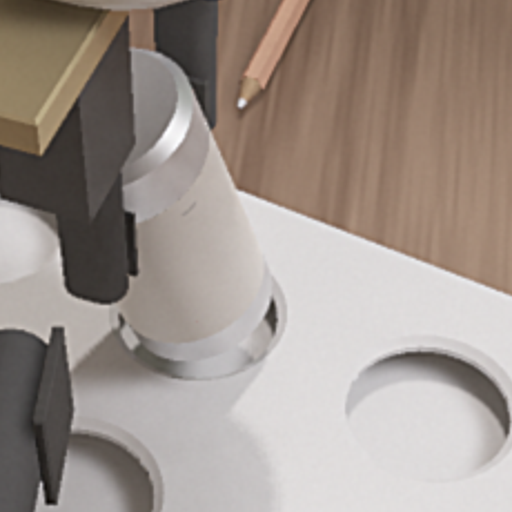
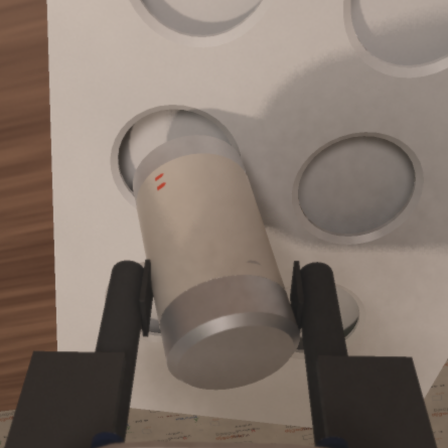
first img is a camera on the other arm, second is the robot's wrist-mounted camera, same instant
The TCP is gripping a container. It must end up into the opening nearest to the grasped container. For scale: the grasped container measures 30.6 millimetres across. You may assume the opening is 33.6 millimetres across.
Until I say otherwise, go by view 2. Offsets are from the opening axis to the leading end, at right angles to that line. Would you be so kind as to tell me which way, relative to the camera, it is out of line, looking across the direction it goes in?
Toward the camera
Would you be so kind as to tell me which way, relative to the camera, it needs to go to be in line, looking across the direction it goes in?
Away from the camera
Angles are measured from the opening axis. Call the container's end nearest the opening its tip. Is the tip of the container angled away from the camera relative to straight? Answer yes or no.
no
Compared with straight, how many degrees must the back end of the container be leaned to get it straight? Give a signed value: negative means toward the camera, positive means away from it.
-11.0°
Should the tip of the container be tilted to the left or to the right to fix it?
The tip should be tilted to the right.
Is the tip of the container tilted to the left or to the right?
The tip is tilted to the left.
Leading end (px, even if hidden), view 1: (201, 300)
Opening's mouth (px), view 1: (198, 310)
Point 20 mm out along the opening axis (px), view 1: (197, 243)
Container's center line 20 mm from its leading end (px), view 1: (172, 244)
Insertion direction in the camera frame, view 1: [-0.02, 0.56, 0.83]
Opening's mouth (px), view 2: (175, 167)
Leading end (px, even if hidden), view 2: (187, 175)
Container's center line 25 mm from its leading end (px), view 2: (205, 244)
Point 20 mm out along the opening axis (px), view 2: (171, 207)
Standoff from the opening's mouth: 8 mm
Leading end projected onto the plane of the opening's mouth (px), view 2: (188, 161)
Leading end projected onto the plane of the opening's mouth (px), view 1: (201, 326)
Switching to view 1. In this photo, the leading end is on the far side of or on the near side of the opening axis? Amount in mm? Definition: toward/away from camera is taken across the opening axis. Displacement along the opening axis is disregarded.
4 mm to the near side
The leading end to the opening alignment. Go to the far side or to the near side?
Far side
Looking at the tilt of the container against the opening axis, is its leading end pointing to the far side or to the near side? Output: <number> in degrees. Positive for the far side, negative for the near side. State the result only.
7.9
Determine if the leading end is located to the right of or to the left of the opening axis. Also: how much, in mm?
1 mm right
